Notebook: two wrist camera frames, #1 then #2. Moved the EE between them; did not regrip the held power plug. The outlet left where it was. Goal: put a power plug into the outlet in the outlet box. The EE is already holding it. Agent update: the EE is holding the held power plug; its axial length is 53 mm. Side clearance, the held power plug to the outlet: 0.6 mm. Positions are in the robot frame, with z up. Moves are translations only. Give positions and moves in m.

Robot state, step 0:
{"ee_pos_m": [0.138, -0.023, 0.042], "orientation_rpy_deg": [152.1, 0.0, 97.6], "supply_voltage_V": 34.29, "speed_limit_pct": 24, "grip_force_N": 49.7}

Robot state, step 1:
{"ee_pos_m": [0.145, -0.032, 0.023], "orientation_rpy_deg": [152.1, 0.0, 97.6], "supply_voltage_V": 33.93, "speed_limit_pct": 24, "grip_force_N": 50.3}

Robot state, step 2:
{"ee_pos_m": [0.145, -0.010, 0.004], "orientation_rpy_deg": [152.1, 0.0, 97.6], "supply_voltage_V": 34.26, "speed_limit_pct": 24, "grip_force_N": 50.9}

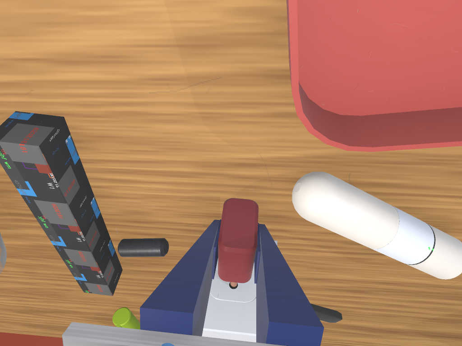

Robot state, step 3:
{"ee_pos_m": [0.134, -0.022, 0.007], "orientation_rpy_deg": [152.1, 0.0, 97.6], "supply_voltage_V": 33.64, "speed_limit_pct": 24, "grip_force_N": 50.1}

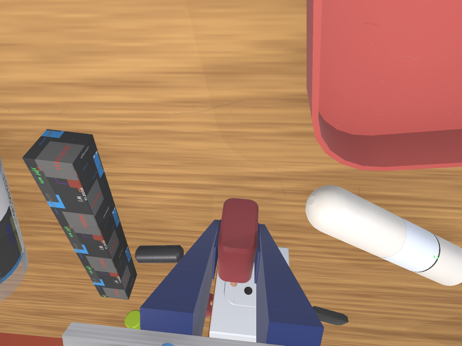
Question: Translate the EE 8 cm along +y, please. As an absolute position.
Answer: [0.134, 0.058, 0.007]
